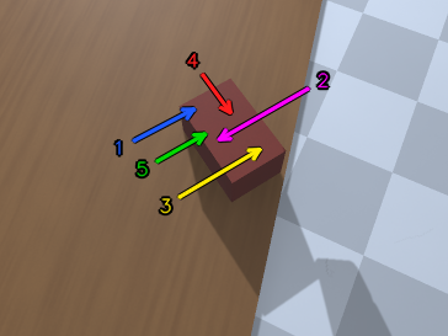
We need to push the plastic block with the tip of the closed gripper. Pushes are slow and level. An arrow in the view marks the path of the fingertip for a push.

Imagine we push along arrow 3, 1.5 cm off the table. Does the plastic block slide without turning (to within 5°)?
No.
